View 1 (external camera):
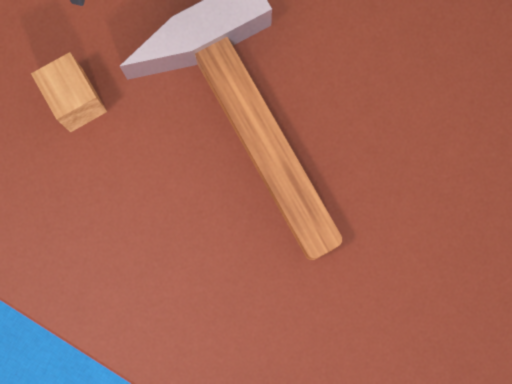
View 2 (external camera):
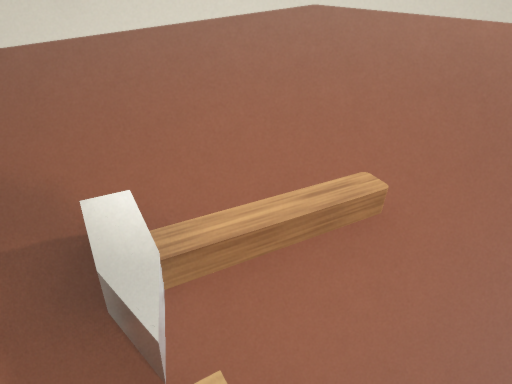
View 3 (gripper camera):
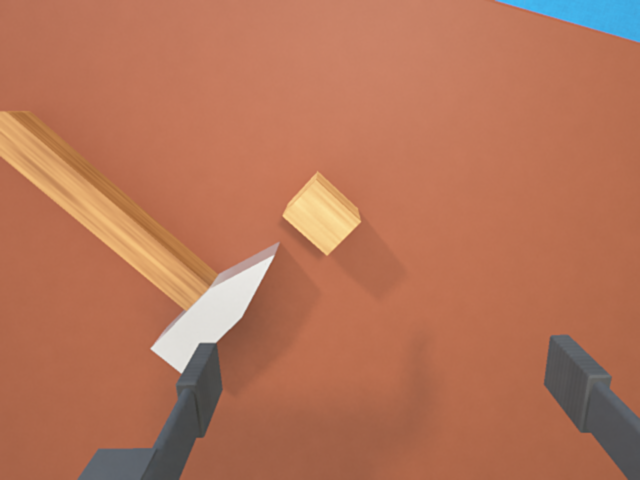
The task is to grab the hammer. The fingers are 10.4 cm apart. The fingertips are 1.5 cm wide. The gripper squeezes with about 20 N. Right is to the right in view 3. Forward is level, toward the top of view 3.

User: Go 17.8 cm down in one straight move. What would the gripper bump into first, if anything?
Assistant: The hammer
